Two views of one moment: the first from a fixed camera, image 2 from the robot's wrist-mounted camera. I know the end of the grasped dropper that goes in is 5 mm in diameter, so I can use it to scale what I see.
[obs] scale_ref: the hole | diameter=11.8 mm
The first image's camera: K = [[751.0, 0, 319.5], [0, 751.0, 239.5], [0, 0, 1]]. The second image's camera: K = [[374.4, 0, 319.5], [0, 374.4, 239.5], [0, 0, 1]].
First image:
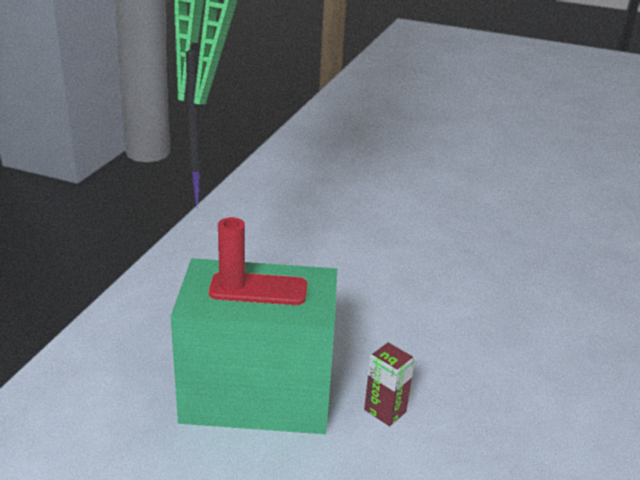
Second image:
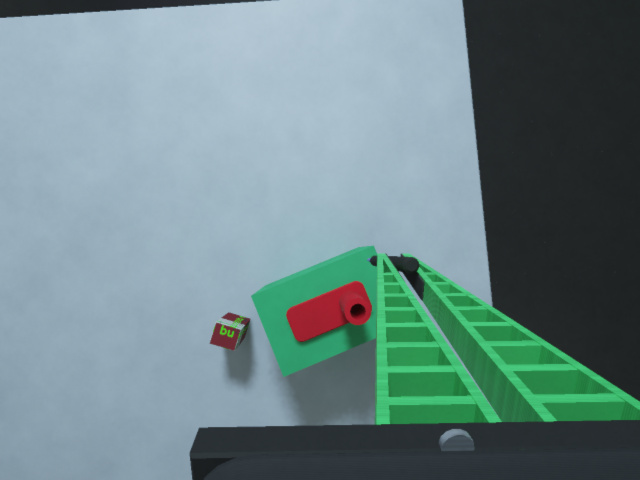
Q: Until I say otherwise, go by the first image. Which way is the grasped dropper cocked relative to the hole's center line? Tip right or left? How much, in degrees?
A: 0.0°

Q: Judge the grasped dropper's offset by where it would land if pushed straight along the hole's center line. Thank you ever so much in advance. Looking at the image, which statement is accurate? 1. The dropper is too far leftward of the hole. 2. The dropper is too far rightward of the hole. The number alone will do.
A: 1

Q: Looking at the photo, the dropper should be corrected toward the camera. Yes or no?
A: No

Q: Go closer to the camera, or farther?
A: Farther.

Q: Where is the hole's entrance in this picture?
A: [231, 224]

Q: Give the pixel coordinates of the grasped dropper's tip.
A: [197, 208]

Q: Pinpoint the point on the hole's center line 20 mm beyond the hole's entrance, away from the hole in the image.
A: [230, 200]

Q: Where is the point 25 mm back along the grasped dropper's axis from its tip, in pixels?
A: [195, 175]

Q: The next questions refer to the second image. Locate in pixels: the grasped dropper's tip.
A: [367, 259]

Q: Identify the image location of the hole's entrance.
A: [357, 311]

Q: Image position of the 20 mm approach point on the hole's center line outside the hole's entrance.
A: [361, 316]

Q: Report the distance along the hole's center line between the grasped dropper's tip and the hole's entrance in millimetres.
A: 31.4 mm

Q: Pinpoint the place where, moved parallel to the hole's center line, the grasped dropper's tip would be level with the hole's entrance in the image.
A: [361, 258]

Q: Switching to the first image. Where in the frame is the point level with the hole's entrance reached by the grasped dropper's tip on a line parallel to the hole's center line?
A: [198, 248]

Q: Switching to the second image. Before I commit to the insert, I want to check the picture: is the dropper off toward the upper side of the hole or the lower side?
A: It's off toward the upper side in the picture.

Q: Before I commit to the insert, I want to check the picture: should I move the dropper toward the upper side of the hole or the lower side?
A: Move it toward the lower side in the picture.
